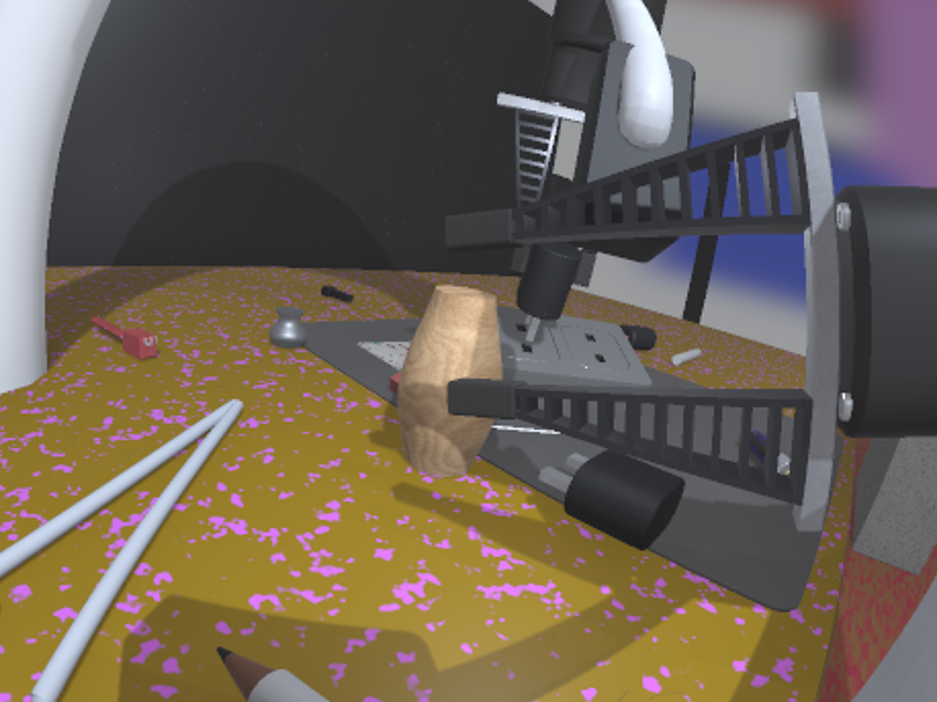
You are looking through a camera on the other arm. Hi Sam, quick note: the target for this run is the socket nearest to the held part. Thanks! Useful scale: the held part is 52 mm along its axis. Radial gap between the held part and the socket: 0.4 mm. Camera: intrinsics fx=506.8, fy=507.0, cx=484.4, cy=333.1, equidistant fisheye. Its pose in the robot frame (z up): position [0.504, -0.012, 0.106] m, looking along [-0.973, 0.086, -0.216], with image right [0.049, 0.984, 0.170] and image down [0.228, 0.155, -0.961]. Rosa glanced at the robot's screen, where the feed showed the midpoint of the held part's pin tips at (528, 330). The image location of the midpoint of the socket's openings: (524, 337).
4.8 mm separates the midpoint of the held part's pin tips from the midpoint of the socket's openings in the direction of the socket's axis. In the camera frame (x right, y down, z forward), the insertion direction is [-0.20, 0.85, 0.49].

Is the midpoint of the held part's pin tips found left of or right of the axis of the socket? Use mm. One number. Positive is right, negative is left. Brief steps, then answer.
Tip at (528, 330), socket at (524, 337)
Gap along the axis ≈ 4.8 mm
Pushed straight in, it lands at (526, 338)
Its miss has a component of 2.1 px right
Scale that way ≈ 1.79 px/mm
Offset = 2.1 / 1.79 = 1.2 mm
Answer: 1.2
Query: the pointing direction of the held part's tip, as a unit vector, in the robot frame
[-0.22, -0.10, -0.97]
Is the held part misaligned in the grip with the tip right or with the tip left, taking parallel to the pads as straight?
left
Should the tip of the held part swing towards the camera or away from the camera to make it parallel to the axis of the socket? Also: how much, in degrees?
away, 5°
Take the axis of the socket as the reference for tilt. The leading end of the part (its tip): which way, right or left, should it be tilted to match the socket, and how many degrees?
Right, 3°
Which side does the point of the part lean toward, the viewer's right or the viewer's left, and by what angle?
The viewer's left, 3°
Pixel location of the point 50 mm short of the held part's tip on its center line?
(557, 247)
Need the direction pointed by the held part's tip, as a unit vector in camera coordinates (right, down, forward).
[-0.27, 0.87, 0.42]
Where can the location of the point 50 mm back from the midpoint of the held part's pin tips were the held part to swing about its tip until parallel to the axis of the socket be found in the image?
(551, 247)
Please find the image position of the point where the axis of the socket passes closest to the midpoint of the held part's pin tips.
(526, 330)
